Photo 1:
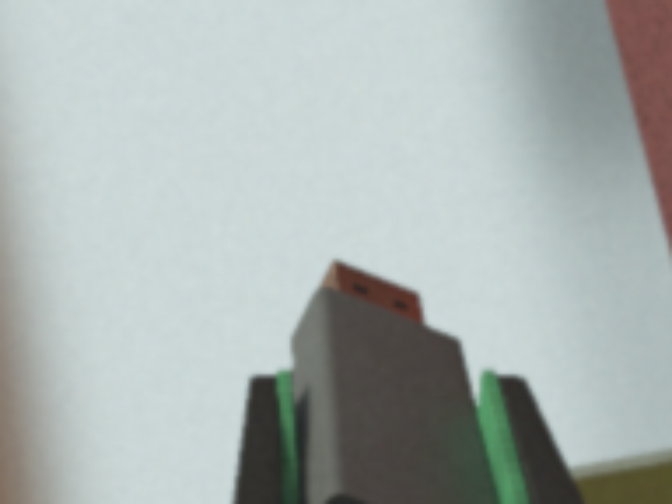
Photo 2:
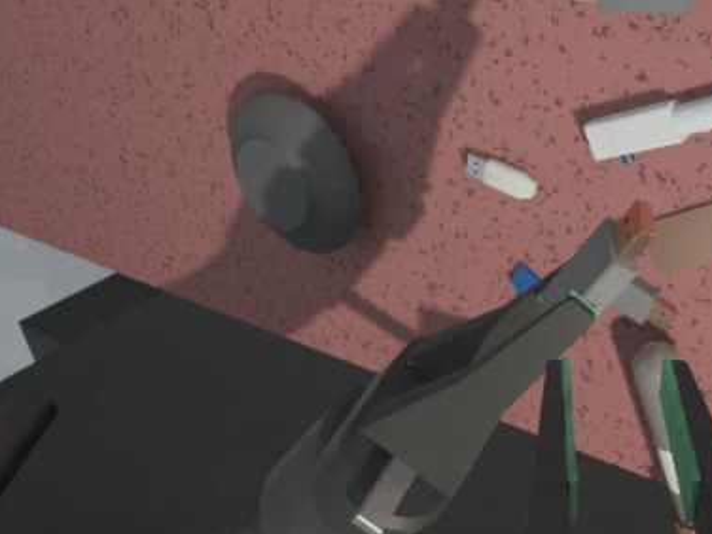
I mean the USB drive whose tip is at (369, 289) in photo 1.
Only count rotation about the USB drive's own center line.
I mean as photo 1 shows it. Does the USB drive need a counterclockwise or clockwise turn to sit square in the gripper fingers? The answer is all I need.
Counterclockwise
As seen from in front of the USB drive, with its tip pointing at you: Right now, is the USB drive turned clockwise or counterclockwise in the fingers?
Counterclockwise
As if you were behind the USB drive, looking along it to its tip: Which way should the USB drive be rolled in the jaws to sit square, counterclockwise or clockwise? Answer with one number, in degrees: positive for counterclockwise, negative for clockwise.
23
